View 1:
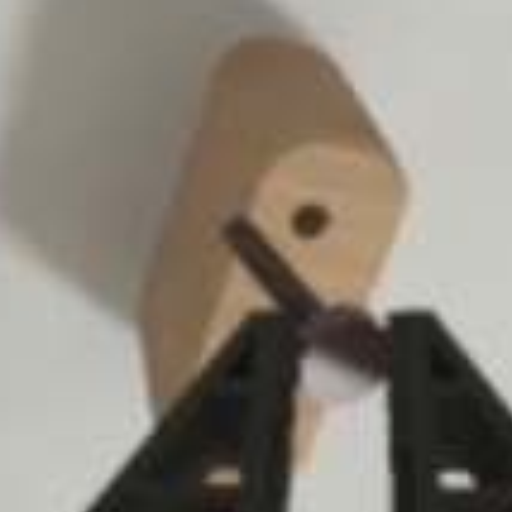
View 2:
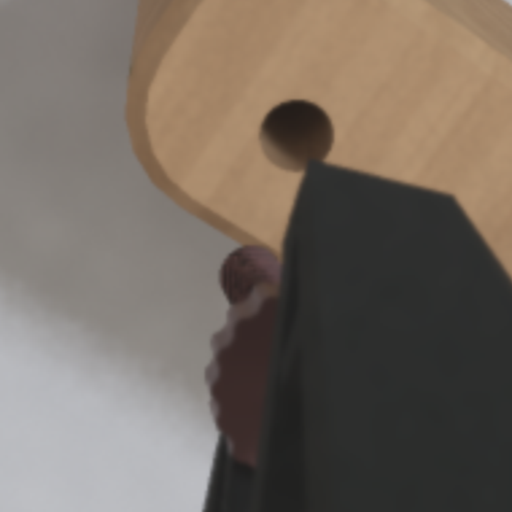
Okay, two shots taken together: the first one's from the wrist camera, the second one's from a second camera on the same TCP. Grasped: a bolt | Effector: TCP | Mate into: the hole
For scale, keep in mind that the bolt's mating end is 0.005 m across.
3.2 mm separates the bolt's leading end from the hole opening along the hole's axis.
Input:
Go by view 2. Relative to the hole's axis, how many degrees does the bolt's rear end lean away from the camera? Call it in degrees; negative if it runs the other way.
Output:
-11

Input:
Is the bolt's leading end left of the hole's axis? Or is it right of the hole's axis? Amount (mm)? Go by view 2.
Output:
4.9 mm left

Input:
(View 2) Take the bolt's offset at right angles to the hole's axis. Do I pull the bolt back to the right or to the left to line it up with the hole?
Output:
right

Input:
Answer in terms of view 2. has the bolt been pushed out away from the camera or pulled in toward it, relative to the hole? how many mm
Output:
pushed out away from the camera, 9.6 mm

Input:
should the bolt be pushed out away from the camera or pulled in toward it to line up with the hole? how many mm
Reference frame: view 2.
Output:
pulled in toward the camera, 9.6 mm
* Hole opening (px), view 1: (310, 221)
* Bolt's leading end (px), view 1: (237, 231)
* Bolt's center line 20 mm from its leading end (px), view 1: (292, 298)
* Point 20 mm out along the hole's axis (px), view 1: (338, 287)
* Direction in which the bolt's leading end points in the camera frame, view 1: [-0.39, -0.35, 0.85]
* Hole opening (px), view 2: (296, 136)
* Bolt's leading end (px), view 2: (250, 275)
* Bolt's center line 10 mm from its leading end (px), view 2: (265, 299)
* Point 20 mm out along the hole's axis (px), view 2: (314, 225)
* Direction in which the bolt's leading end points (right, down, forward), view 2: [-0.15, -0.21, 0.97]
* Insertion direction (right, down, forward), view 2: [-0.07, -0.40, 0.91]
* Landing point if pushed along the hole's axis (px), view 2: (249, 260)
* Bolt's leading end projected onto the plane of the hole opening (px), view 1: (234, 221)

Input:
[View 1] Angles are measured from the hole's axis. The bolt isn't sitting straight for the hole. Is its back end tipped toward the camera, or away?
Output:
Away
